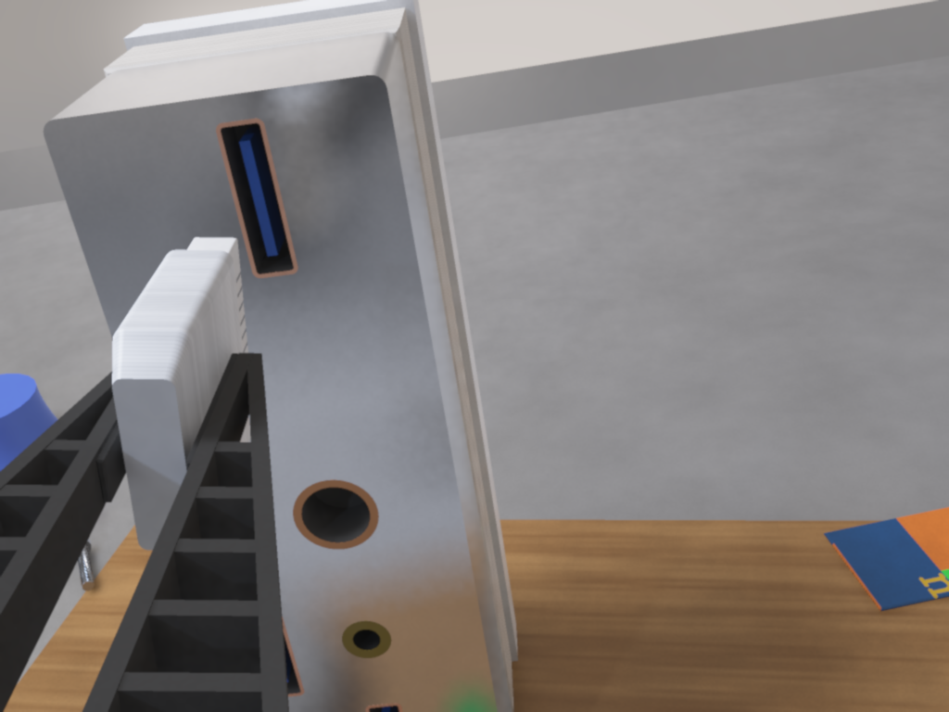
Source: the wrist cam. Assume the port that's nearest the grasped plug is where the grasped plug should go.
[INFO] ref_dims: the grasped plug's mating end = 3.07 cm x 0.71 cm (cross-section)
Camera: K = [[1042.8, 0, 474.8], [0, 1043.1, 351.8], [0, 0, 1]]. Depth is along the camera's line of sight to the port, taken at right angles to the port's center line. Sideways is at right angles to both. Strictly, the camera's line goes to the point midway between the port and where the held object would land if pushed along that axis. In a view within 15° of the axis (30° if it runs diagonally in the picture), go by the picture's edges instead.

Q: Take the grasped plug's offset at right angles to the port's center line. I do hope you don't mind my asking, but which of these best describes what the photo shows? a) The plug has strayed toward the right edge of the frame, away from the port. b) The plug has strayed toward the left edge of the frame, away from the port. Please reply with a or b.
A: a
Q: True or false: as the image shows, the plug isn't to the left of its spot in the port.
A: True
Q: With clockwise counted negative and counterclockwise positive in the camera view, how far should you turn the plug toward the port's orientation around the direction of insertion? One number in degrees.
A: +9°
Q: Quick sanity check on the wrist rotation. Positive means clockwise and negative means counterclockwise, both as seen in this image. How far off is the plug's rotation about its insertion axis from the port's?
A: 9°
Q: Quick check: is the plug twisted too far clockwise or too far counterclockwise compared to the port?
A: clockwise
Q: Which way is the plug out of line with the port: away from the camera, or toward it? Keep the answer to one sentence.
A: It is out of line away from the camera.
